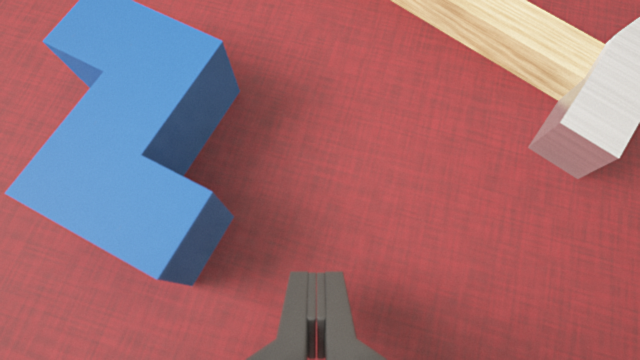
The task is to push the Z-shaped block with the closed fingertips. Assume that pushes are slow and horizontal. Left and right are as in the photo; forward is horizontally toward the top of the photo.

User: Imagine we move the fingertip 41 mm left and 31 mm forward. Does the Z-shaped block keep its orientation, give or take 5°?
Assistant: Yes
